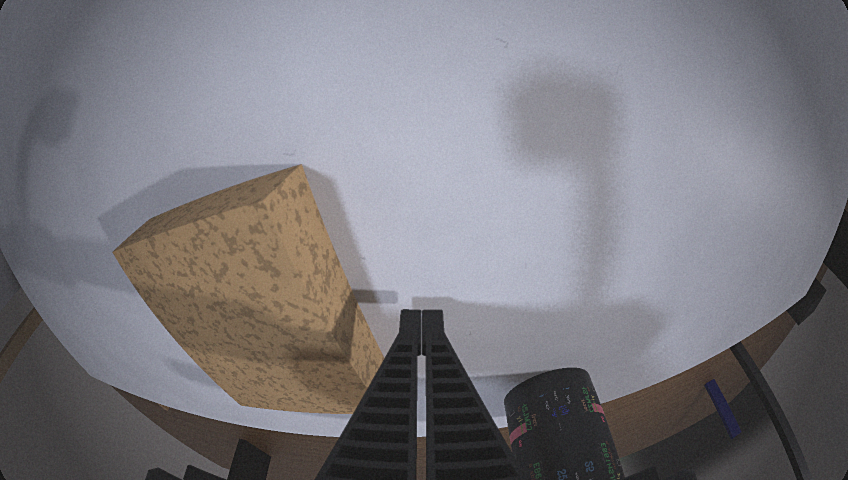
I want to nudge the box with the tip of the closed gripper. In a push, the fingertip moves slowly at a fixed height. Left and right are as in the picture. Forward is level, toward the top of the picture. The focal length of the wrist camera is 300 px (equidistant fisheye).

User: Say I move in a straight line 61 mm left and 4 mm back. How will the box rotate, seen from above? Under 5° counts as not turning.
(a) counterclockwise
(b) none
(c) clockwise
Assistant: b
